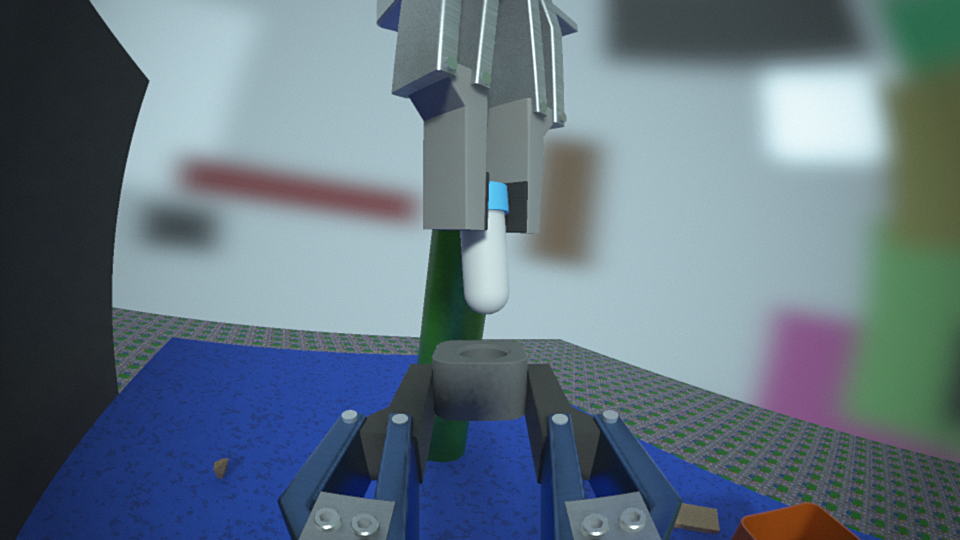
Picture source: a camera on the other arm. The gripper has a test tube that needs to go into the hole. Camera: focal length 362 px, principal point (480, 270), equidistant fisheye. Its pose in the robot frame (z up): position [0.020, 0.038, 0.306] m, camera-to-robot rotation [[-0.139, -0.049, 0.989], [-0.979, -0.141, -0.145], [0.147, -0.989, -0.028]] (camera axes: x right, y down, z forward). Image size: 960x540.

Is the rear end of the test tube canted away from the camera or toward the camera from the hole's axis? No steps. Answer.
away

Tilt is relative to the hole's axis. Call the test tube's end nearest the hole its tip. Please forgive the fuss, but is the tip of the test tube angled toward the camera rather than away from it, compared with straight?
Yes

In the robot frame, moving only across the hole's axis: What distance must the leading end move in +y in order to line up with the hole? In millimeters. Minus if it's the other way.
2

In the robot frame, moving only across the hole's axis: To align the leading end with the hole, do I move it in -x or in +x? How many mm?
1 mm +x

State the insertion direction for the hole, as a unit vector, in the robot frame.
[0.00, -0.15, -0.99]

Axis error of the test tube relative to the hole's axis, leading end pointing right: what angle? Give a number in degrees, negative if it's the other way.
4

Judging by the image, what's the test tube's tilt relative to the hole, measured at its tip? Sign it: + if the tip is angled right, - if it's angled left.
4°

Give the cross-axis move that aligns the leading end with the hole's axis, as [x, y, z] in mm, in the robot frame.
[0.9, 1.5, -0.2]

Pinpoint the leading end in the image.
(488, 314)

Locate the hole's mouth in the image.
(483, 350)

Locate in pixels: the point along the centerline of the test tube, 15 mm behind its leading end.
(485, 273)

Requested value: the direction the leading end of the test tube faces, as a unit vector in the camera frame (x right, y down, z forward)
[0.06, 1.00, -0.02]

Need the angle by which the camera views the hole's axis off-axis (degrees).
74

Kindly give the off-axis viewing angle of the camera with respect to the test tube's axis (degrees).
84

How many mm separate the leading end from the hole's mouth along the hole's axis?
14 mm

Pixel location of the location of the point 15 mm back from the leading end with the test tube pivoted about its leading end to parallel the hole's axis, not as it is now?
(488, 273)

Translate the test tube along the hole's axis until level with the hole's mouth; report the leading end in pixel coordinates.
(488, 351)
